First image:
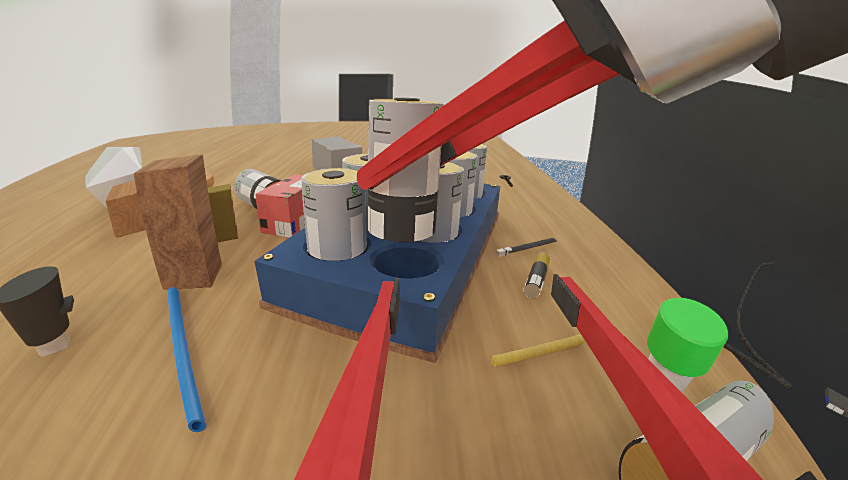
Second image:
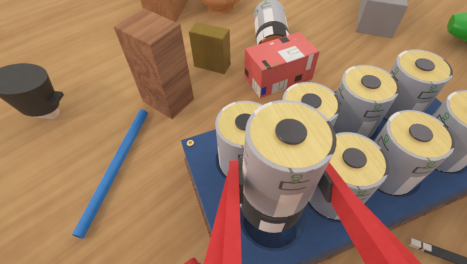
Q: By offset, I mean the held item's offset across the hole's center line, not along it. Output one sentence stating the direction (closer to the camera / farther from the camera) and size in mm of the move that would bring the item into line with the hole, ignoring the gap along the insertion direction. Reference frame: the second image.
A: Move it 1.4 mm closer to the camera.
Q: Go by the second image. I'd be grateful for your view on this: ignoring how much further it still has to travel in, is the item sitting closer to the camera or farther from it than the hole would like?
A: farther
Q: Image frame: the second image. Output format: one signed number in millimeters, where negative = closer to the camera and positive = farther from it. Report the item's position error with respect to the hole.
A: 1.4
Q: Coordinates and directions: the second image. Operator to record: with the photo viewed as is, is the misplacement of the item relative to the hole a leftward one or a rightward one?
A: Leftward
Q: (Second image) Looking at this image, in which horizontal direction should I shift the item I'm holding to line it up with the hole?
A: To the right.
